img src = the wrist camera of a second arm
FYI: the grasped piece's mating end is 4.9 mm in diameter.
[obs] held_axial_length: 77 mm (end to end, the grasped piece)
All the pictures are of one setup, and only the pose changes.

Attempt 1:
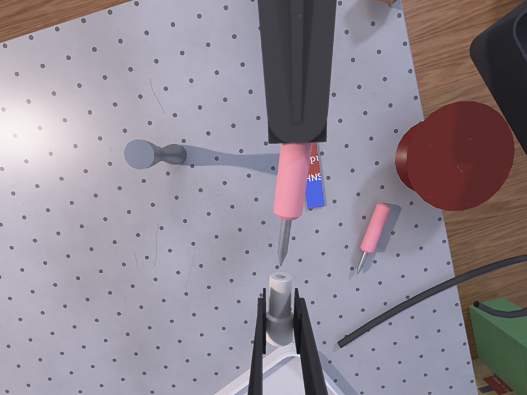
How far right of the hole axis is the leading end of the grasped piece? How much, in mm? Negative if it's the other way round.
-0.2

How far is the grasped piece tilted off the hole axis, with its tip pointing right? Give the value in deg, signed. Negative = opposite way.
-5

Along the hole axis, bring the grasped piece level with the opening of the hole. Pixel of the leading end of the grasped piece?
[280, 274]

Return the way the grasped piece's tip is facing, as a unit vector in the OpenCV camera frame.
[-0.10, 0.96, 0.26]

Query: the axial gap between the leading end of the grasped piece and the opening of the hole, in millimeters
4.8

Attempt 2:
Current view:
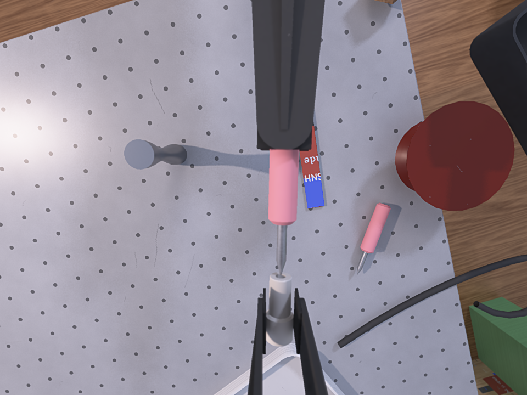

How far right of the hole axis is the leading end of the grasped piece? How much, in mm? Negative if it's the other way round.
0.0

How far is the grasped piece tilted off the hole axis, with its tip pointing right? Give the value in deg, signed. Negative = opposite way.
0

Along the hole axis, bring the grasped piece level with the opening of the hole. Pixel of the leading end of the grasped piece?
[280, 276]

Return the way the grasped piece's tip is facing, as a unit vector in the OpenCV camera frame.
[-0.02, 0.99, 0.14]

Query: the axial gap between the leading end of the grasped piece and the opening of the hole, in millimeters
0.9

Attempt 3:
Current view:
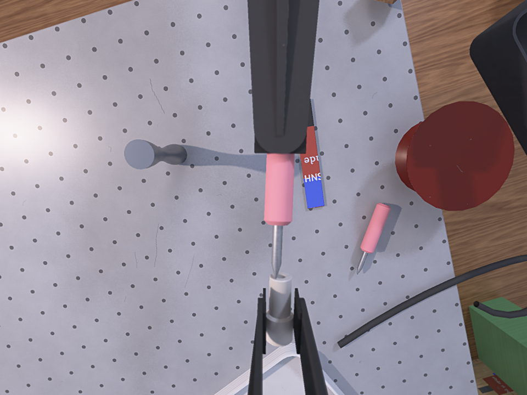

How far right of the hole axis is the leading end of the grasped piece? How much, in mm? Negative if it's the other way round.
-2.4

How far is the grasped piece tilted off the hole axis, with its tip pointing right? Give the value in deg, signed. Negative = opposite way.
-1

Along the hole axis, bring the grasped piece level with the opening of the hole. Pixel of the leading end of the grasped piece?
[275, 279]

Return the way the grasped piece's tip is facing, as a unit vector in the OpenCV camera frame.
[-0.04, 1.00, -0.01]

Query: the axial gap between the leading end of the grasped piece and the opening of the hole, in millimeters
0.2

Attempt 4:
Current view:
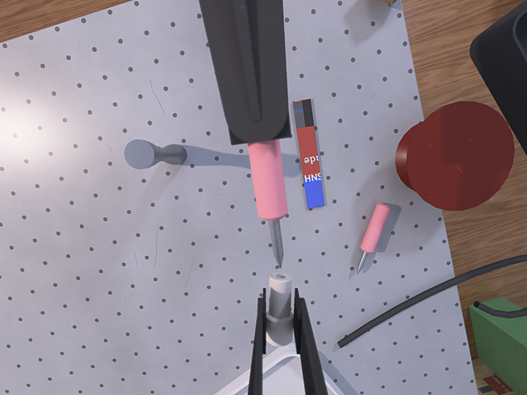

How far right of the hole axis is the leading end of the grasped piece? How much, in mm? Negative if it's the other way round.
-0.2

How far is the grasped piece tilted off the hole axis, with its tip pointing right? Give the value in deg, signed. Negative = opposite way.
8

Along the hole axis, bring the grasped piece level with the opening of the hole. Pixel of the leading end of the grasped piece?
[280, 279]

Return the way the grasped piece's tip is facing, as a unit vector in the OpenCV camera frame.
[0.14, 0.96, 0.26]

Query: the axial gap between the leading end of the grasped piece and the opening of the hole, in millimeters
5.7

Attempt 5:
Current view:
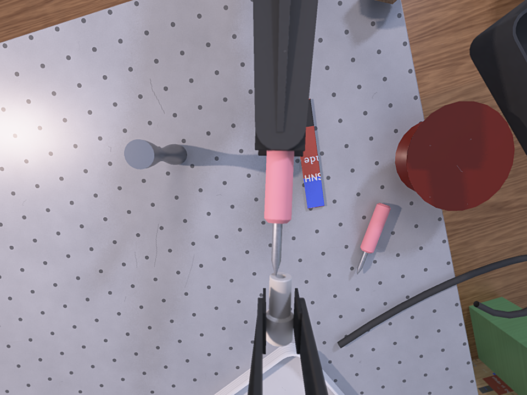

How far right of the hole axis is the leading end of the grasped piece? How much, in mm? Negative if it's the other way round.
-2.6

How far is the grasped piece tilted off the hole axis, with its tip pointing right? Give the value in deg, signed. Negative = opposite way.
-1

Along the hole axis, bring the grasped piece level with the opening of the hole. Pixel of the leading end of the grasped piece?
[275, 275]

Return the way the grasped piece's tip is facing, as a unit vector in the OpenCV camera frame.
[-0.04, 1.00, -0.01]

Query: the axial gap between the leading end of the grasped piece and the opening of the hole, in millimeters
0.2

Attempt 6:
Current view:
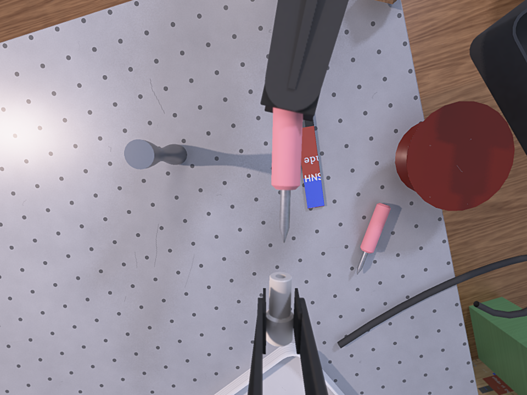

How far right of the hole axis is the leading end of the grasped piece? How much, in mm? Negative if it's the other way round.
1.1

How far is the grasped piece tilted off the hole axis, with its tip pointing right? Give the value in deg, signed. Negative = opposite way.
0

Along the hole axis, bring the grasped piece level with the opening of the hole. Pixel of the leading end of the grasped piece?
[282, 276]

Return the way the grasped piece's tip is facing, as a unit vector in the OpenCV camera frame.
[-0.02, 0.99, 0.14]

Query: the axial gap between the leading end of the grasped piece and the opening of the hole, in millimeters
17.4

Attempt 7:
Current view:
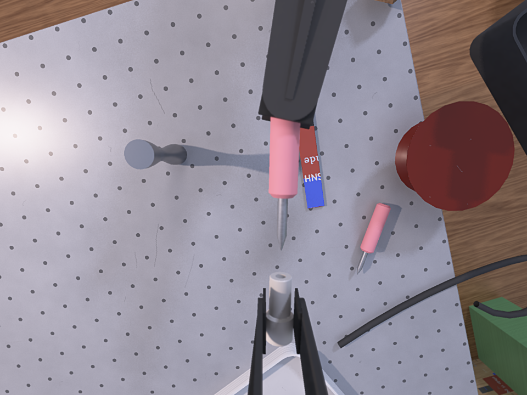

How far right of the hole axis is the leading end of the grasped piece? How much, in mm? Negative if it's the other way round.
-0.1

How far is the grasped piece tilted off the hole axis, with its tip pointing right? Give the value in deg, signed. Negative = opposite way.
0

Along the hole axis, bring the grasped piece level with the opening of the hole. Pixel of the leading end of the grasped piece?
[280, 276]

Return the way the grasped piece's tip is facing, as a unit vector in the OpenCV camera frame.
[-0.02, 0.99, 0.14]

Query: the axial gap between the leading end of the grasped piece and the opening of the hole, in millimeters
13.5

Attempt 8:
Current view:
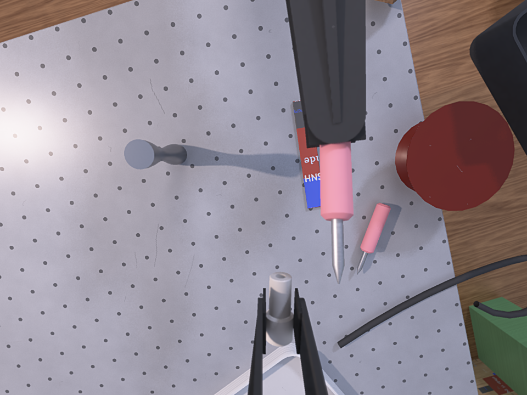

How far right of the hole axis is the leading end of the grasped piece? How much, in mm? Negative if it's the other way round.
25.6

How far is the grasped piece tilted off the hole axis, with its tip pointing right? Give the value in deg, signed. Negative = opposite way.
3

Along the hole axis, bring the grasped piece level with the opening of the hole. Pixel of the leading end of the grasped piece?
[337, 302]

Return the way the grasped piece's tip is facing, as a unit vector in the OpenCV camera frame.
[-0.03, 0.97, -0.22]

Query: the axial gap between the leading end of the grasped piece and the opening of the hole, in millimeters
7.8
